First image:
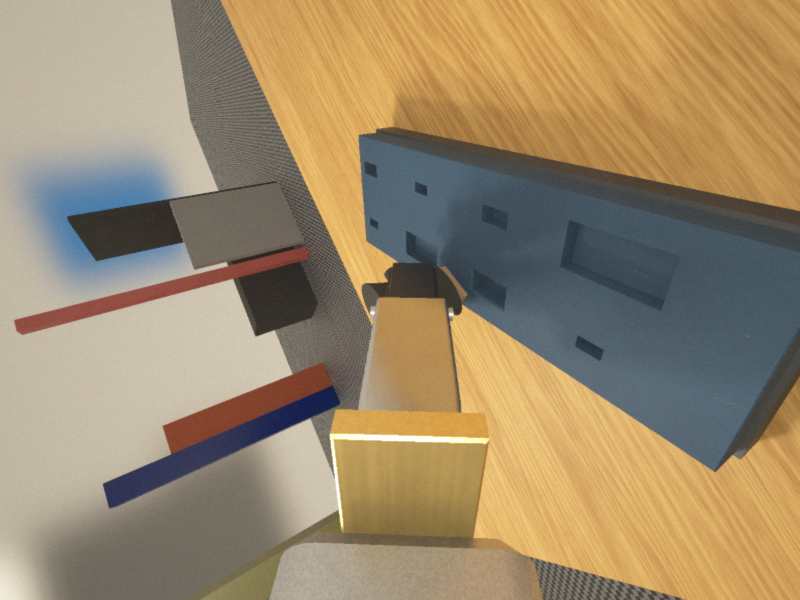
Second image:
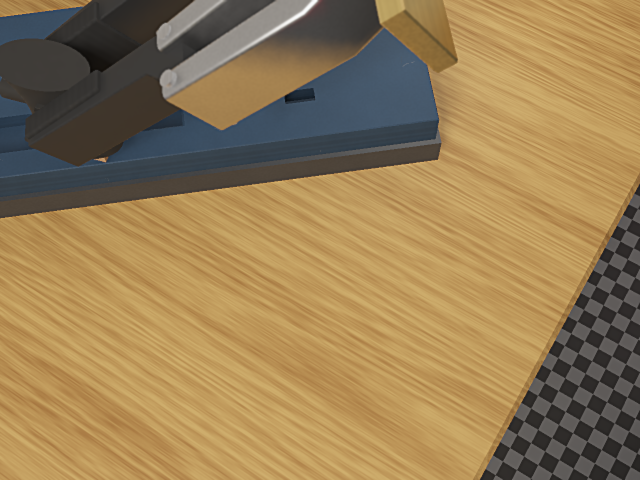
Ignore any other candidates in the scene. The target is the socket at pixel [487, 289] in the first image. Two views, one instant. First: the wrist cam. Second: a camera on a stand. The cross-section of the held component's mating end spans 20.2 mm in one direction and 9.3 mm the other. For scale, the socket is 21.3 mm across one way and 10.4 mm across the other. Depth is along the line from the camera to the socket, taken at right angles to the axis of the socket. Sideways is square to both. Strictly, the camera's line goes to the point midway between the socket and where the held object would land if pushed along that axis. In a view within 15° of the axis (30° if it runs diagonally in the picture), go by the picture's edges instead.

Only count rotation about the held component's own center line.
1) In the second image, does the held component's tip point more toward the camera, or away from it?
Away

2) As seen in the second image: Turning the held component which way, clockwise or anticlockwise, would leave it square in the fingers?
Anticlockwise
